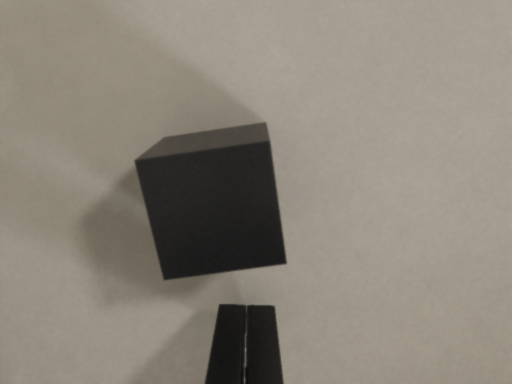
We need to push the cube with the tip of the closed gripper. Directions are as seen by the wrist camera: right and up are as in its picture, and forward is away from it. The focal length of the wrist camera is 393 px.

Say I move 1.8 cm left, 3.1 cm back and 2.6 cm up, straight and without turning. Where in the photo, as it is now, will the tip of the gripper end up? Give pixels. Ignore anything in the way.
(172, 260)

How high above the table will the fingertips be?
3.0 cm

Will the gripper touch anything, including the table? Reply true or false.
true
